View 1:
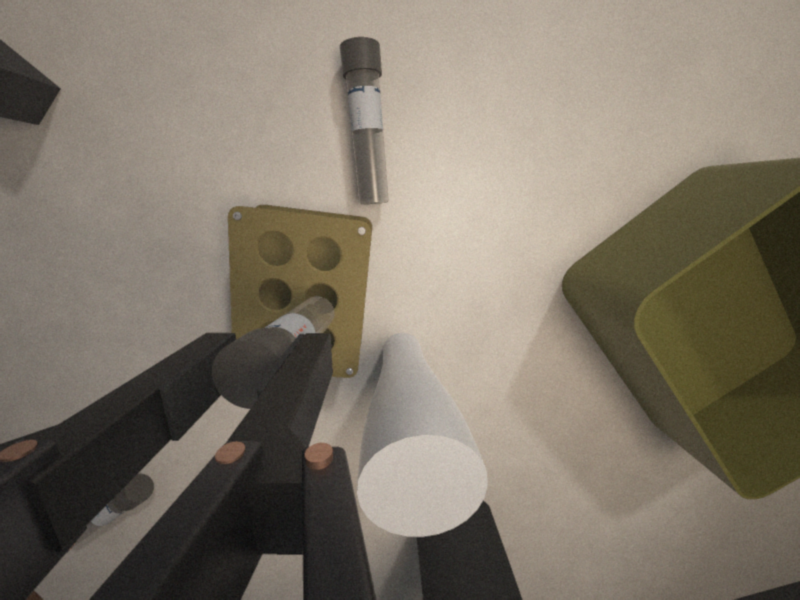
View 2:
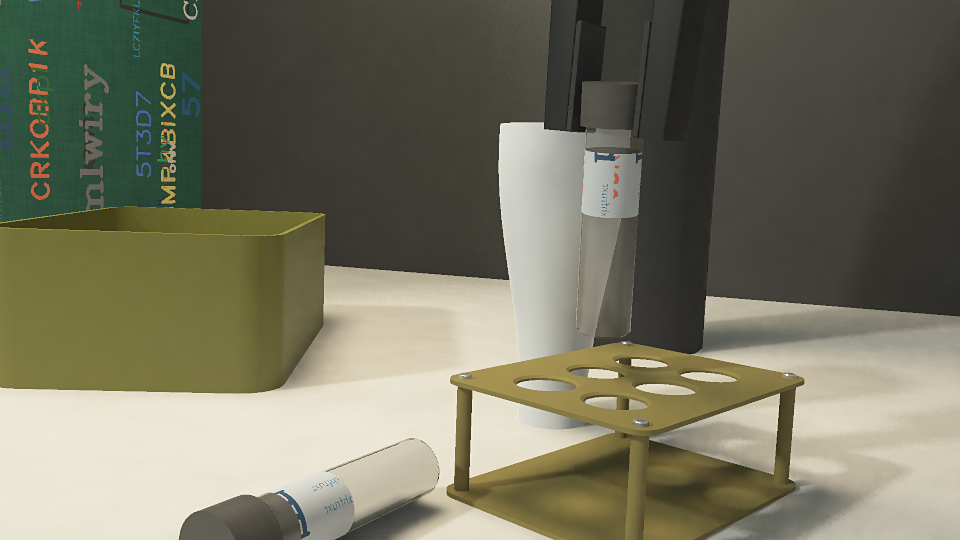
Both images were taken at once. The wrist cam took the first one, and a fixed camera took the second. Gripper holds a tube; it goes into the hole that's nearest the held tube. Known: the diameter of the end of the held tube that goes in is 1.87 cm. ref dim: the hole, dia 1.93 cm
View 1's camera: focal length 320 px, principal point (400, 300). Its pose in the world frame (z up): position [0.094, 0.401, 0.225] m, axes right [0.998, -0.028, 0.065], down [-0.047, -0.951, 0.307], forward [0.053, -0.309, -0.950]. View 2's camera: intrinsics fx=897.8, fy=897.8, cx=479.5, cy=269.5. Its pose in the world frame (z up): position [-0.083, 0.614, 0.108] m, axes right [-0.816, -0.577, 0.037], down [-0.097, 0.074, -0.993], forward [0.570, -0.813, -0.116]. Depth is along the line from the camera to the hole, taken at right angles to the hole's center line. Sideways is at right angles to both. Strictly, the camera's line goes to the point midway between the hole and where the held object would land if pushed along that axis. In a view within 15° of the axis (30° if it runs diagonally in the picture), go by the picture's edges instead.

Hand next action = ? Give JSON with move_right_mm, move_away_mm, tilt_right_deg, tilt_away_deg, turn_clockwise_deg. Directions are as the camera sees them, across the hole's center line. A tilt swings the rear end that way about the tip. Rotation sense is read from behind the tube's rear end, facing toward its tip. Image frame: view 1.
{"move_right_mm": -1.9, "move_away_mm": -2.6, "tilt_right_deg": 7, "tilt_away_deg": 4, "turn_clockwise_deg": 0}
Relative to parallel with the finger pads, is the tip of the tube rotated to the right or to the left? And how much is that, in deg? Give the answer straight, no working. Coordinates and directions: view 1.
0 degrees
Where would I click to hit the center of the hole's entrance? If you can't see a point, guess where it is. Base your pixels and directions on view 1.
(321, 299)
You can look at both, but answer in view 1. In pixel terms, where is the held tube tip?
(318, 312)
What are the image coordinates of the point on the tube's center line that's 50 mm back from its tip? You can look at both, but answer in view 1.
(287, 340)
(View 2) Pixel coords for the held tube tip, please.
(602, 331)
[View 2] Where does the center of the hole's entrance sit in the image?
(597, 371)
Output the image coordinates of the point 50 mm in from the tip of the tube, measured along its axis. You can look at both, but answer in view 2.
(611, 187)
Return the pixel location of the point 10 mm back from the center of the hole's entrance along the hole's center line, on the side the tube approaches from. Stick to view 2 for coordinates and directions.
(598, 342)
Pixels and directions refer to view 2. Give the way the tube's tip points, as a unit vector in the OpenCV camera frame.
[-0.02, 0.97, 0.25]
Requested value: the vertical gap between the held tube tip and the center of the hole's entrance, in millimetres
13.5 mm
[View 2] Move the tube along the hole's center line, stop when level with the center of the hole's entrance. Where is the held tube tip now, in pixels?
(600, 369)
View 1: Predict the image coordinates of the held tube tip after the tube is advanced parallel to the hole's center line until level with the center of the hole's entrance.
(322, 304)
